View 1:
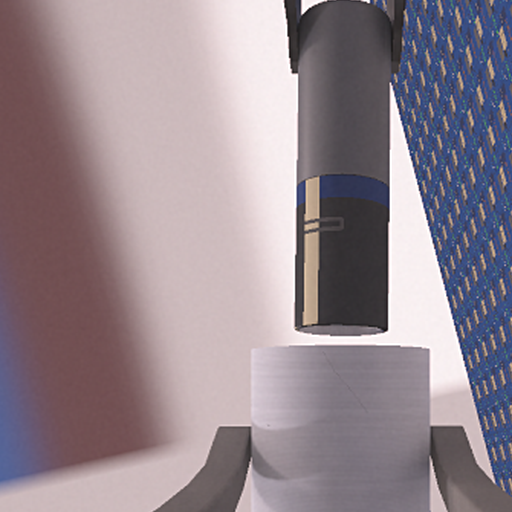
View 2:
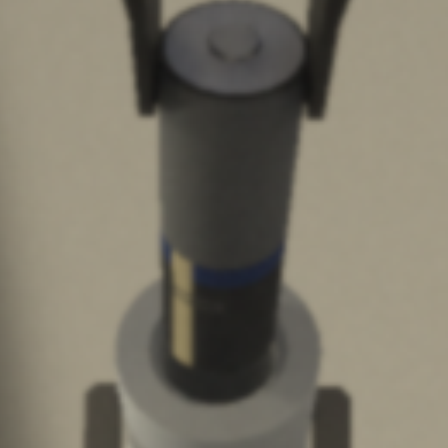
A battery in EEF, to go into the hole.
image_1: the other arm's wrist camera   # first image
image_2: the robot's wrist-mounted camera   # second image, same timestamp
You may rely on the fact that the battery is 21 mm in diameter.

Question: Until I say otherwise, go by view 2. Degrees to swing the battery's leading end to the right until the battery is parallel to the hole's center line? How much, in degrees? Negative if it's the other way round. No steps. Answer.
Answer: +1
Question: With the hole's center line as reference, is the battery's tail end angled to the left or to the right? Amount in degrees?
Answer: Right, 1°
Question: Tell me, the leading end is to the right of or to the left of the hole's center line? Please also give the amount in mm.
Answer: Right, 0.2 mm
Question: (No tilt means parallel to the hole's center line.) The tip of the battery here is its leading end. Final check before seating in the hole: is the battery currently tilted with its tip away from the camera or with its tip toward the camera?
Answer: It is tilted with its tip 2° toward the camera.
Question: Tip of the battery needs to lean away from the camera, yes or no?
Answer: Yes
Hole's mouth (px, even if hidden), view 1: x=340, y=350
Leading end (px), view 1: x=341, y=331
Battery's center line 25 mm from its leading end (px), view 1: x=342, y=220
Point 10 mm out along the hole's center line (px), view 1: x=340, y=304
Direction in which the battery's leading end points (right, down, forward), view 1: [-0.01, 1.00, -0.04]
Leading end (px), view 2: x=219, y=326
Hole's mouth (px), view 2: x=218, y=347
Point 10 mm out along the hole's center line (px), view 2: x=218, y=319
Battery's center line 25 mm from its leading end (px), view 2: x=223, y=244
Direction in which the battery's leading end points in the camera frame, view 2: [-0.12, 0.43, 0.90]
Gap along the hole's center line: 4.3 mm
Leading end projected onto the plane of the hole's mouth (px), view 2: x=219, y=337
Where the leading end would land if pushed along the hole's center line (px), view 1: x=341, y=350
